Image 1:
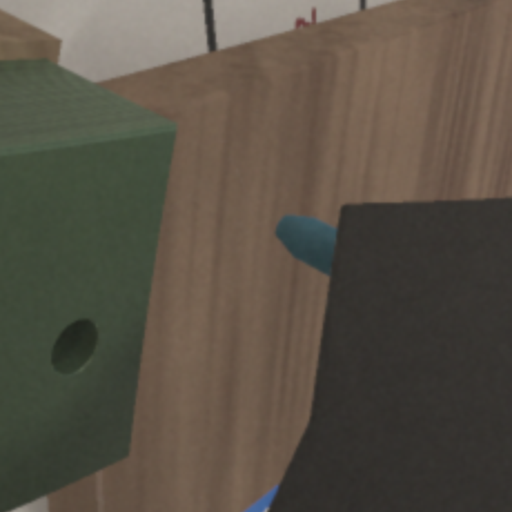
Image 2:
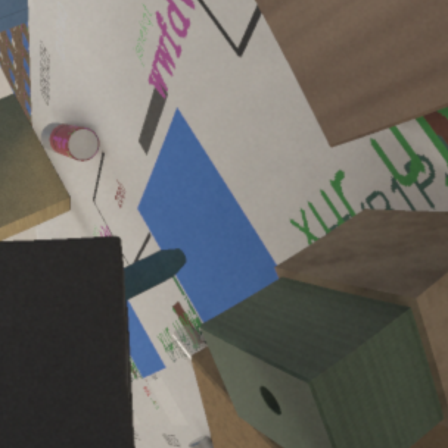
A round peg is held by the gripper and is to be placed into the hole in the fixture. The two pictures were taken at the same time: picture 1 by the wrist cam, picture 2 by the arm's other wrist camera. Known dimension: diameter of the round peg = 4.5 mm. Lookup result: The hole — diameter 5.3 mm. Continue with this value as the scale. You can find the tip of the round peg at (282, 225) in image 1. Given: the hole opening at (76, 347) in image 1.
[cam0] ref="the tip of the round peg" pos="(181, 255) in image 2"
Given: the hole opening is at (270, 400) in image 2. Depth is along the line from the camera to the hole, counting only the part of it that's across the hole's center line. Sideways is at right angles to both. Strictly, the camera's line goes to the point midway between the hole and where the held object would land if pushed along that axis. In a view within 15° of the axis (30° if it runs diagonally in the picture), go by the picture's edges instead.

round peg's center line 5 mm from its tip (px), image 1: (324, 248)
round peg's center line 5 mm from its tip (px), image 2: (152, 270)
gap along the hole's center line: 2 mm
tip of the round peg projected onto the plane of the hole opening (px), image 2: (191, 251)
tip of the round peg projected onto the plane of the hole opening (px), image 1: (270, 219)

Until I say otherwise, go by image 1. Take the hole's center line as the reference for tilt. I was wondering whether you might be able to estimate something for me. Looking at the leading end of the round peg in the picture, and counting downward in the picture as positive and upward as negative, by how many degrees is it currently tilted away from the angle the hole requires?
-3.1°

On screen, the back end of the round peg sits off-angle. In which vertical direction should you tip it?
Up

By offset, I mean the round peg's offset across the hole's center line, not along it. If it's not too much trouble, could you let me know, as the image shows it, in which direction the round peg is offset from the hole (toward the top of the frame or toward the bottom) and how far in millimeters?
Toward the top of the frame, 19 mm

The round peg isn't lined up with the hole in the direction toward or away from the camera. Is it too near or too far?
Too far

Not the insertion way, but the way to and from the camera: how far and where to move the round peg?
18 mm closer to the camera

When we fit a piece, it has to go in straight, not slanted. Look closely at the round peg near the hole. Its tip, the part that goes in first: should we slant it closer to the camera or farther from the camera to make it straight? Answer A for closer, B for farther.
B

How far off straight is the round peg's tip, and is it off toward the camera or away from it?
4.4°, toward the camera

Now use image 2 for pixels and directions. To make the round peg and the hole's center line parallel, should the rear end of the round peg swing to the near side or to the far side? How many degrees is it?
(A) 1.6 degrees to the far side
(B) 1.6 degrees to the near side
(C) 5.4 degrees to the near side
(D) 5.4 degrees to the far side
D

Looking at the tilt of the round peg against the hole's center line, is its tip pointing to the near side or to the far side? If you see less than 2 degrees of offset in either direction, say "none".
far side
